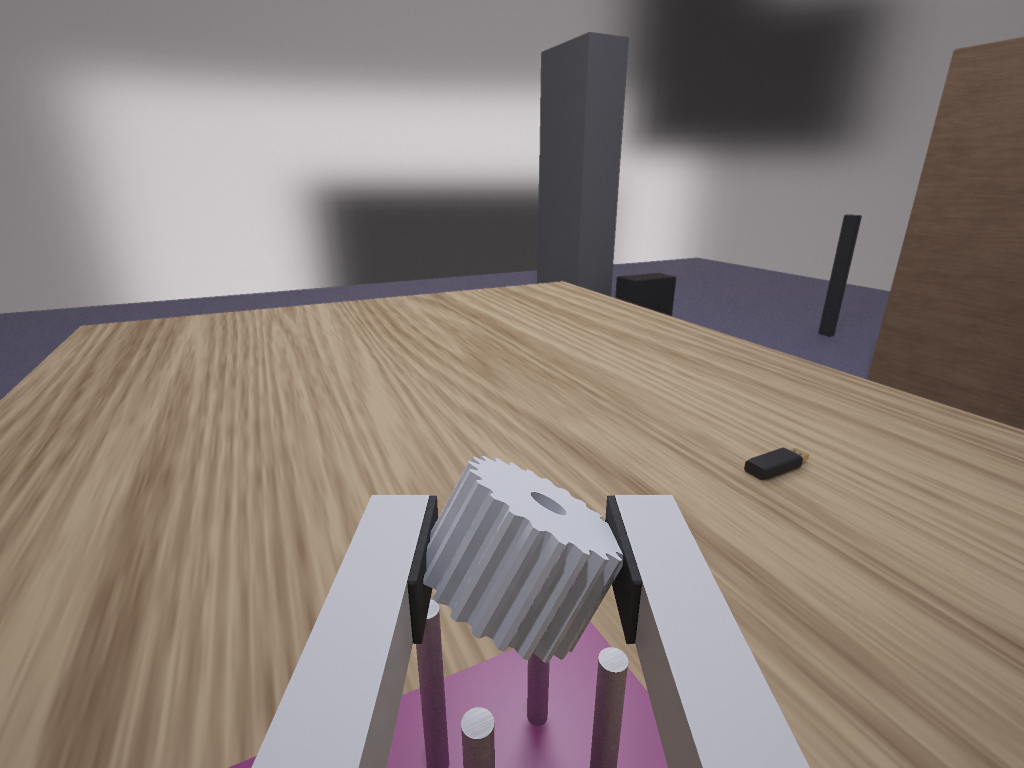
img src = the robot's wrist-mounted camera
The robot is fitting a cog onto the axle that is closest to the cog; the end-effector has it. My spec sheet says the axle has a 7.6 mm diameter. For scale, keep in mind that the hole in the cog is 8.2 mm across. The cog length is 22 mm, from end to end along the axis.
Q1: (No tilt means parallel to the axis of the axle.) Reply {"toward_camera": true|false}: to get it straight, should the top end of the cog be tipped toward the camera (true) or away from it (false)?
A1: {"toward_camera": true}

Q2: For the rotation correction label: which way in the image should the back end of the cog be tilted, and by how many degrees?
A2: Left, 29°

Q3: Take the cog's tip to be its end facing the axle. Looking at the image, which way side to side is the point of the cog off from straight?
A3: Left

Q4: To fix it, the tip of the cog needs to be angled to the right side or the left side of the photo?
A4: It needs to be angled to the right side.

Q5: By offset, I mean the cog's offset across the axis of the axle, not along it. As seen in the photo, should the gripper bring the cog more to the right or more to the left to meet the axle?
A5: It should bring it more to the left.

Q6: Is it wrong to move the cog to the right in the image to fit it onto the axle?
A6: Yes
